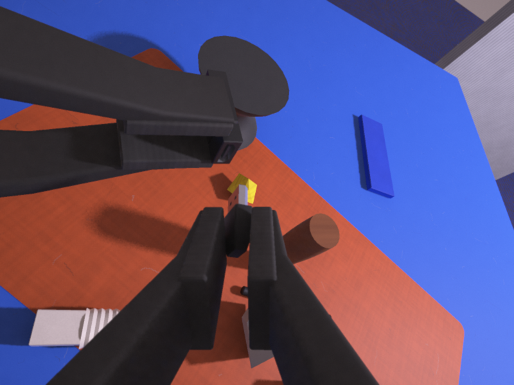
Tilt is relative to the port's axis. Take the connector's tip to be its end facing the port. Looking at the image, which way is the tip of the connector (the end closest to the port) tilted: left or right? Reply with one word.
right

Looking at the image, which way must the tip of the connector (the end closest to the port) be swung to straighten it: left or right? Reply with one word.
left

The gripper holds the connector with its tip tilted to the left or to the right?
The tip is tilted to the right.

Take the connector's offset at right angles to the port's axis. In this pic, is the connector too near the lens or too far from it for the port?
Too near

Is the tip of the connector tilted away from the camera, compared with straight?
Yes

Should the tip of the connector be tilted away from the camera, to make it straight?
No

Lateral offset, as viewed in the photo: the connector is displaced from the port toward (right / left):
Right
